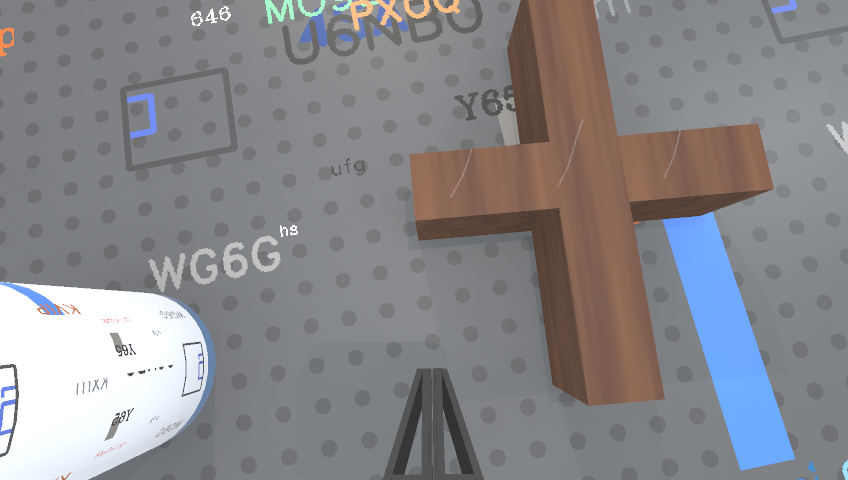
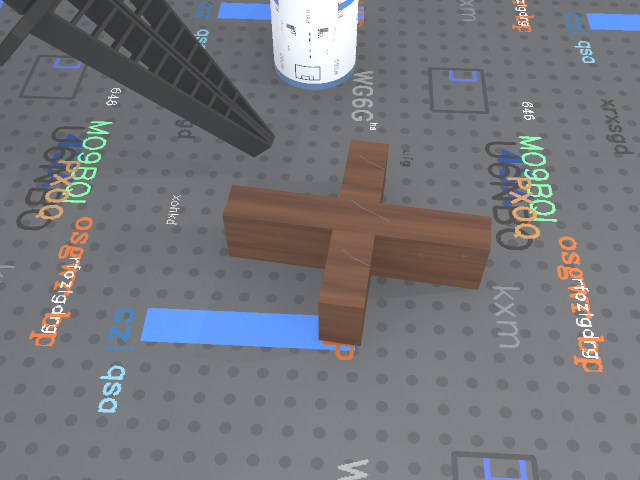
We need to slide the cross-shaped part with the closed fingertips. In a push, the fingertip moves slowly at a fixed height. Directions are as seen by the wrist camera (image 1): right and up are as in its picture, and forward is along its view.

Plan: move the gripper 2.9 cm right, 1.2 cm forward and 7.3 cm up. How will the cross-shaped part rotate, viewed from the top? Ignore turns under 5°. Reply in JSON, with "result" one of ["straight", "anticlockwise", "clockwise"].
{"result": "clockwise"}

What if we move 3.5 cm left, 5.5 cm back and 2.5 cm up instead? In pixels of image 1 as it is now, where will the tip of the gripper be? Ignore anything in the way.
(226, 346)

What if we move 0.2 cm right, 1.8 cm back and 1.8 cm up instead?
(439, 338)

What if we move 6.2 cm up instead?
(432, 175)

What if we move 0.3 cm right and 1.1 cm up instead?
(441, 348)

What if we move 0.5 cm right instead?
(448, 384)

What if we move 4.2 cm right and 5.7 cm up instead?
(573, 192)

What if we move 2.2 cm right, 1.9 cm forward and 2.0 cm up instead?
(495, 306)
